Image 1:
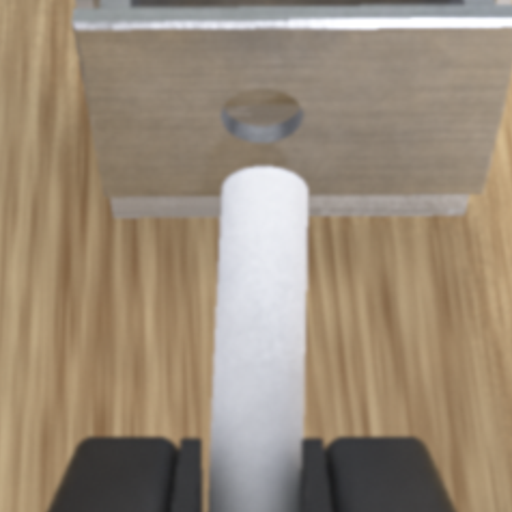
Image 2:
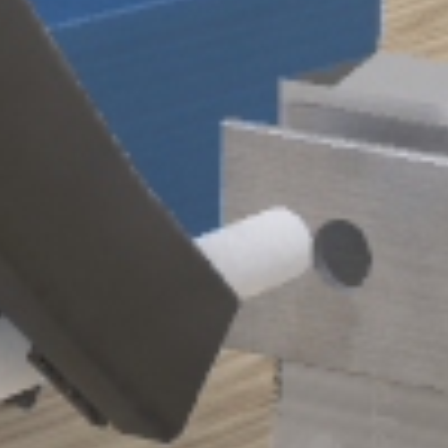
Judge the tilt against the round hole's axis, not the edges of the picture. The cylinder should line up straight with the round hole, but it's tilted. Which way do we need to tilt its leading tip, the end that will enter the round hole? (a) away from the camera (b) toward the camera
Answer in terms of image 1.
a

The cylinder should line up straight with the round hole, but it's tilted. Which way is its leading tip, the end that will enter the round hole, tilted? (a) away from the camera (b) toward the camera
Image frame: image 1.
b

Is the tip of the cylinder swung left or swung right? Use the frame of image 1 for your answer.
It's swung right.

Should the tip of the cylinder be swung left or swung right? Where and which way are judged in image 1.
It should be swung left.

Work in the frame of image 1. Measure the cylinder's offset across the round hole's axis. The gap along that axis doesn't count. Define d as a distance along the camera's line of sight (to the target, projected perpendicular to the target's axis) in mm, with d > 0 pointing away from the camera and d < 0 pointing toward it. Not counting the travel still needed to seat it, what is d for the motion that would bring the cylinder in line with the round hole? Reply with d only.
3.8

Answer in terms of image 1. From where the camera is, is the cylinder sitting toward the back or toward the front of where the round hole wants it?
front
